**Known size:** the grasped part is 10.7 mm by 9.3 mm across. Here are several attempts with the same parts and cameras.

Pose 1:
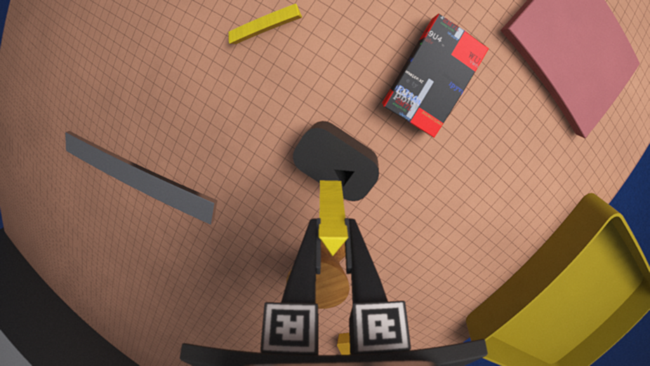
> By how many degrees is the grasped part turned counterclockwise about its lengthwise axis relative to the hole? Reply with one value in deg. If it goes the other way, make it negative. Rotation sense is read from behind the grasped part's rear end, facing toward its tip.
0.2

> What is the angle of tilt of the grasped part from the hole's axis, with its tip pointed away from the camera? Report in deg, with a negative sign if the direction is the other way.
-1.6

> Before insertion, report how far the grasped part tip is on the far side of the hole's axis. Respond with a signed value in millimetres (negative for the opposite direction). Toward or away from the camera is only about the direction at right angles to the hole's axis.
-3.2
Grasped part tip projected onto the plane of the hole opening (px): (335, 168)
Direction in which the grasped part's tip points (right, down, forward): [0.00, -0.43, 0.90]
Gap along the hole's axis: 26.8 mm

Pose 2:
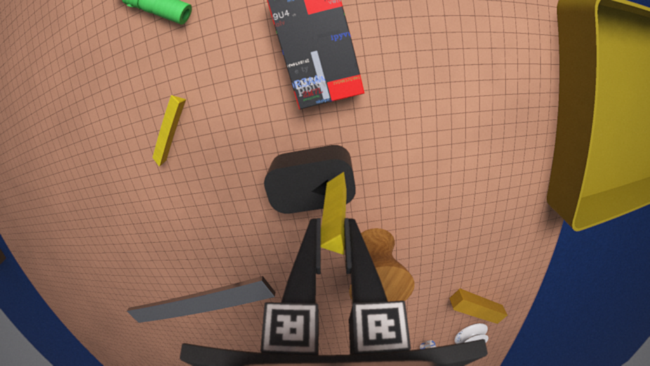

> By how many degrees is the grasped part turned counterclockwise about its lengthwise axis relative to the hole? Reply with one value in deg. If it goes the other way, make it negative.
-1.8

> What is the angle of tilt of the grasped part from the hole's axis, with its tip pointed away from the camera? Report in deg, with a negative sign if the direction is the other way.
-3.0

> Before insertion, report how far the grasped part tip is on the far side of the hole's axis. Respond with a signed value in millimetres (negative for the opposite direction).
-12.7
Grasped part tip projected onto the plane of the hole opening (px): (338, 169)
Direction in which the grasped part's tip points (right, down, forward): [0.08, -0.50, 0.86]
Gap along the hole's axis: 14.2 mm

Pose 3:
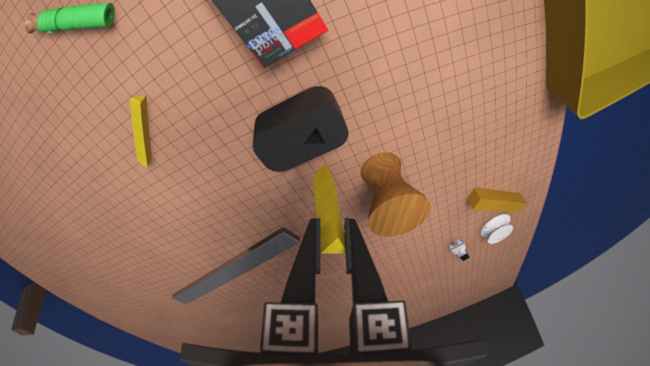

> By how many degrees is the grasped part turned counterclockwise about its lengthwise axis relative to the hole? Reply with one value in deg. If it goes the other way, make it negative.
-2.6

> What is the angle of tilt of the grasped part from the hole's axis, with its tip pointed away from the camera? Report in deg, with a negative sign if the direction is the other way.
5.8

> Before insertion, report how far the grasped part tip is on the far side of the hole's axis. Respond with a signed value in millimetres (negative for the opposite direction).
5.7
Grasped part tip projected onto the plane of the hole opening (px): (318, 146)
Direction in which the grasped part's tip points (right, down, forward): [-0.09, -0.62, 0.78]
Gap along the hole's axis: 21.9 mm
